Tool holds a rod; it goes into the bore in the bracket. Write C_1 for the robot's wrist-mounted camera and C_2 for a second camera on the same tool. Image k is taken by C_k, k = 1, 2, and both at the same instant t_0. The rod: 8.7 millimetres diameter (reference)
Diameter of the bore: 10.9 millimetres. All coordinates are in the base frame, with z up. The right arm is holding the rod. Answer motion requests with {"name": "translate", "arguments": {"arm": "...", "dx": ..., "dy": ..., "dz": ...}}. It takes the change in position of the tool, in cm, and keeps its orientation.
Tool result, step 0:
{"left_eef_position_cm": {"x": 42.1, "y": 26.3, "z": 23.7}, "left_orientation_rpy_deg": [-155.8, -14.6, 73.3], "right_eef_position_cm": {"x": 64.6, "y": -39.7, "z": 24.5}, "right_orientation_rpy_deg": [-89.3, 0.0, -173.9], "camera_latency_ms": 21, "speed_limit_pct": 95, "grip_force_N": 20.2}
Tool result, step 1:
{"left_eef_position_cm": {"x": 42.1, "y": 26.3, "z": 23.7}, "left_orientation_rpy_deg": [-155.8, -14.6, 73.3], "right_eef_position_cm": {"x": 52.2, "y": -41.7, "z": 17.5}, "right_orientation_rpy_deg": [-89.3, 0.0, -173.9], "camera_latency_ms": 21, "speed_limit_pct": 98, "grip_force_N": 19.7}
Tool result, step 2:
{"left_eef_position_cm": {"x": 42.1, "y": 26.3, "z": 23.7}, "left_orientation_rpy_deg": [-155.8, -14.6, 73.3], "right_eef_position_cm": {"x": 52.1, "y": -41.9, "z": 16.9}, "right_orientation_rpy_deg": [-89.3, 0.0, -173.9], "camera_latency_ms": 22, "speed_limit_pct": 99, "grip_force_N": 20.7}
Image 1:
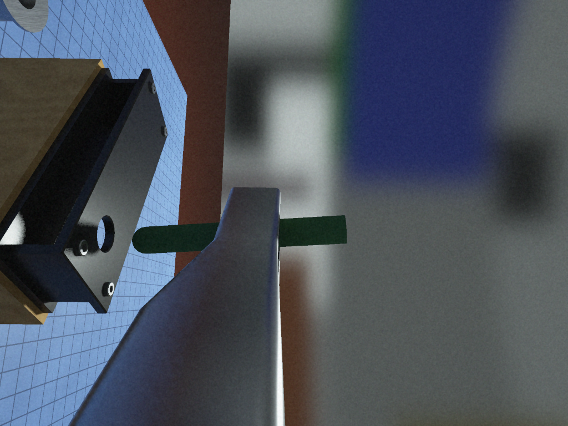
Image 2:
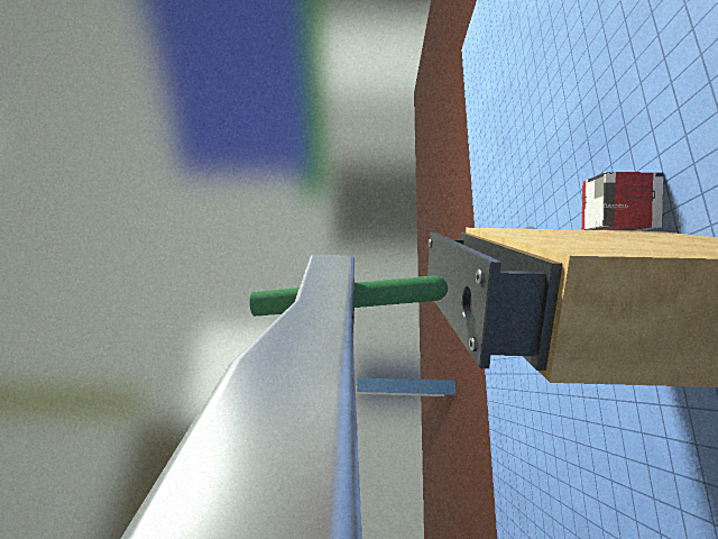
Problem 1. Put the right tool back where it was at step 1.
{"name": "translate", "arguments": {"arm": "right", "dx": 0.1, "dy": 0.2, "dz": 0.6}}

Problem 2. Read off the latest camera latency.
22 ms
